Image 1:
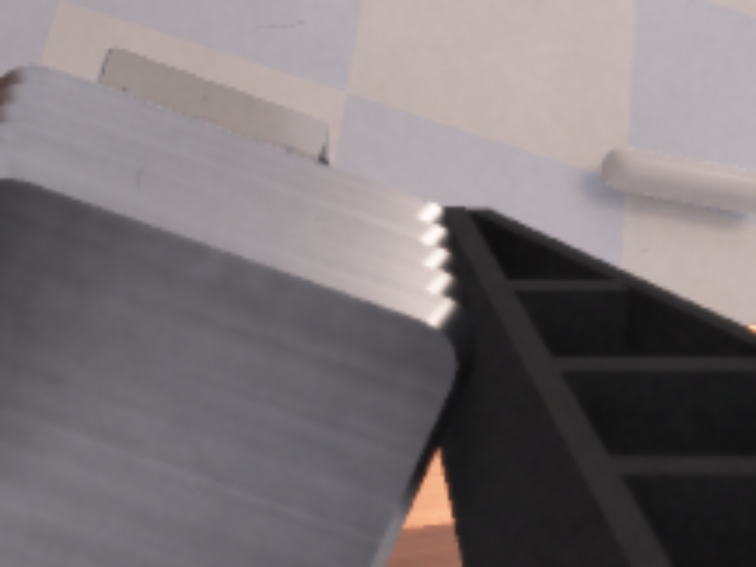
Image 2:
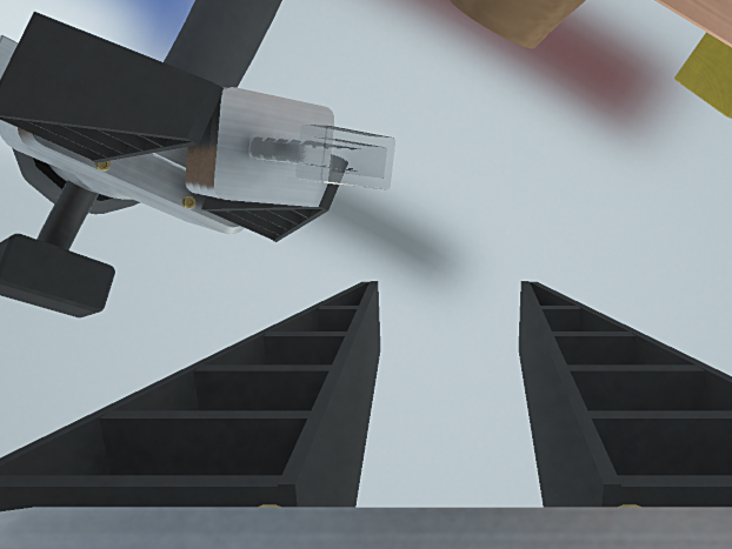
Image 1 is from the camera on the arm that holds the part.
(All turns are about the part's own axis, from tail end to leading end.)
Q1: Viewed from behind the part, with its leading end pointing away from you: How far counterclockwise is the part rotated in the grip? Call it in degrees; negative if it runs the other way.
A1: -19.4
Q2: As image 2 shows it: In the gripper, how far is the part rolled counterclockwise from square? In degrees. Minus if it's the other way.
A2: 19.4
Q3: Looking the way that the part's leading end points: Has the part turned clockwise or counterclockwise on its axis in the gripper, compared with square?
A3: Clockwise
